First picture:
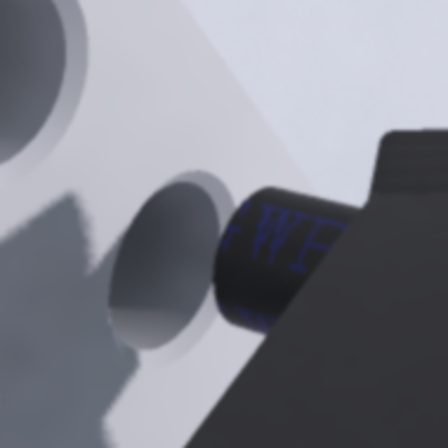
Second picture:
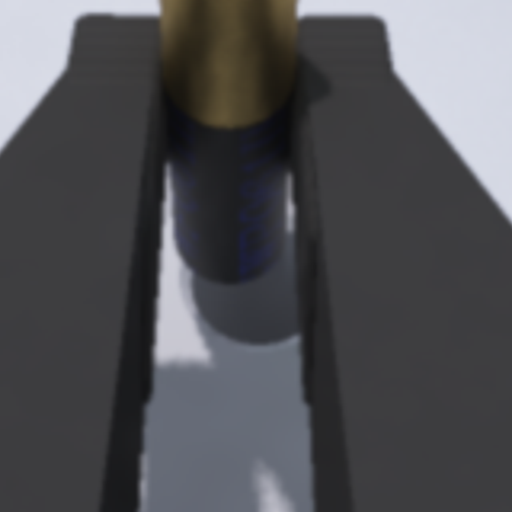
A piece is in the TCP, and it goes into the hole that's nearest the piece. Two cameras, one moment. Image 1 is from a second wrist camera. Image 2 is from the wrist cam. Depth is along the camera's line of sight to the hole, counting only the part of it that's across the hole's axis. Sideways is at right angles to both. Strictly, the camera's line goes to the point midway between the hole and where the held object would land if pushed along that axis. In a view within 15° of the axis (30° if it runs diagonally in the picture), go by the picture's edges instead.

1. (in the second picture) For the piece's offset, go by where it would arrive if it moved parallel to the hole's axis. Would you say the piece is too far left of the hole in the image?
Yes

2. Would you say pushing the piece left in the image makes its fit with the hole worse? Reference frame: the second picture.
Yes

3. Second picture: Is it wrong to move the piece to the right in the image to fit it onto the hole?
No
